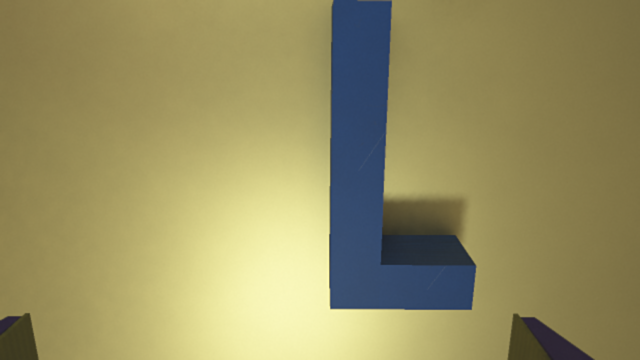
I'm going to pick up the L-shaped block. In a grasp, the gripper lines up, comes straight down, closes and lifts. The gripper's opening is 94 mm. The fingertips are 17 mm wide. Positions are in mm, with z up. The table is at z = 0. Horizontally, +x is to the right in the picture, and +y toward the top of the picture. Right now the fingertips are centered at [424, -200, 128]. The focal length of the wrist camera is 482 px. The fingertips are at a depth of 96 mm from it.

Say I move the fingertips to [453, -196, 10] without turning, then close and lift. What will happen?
It's held firmly, and lifts cleanly.
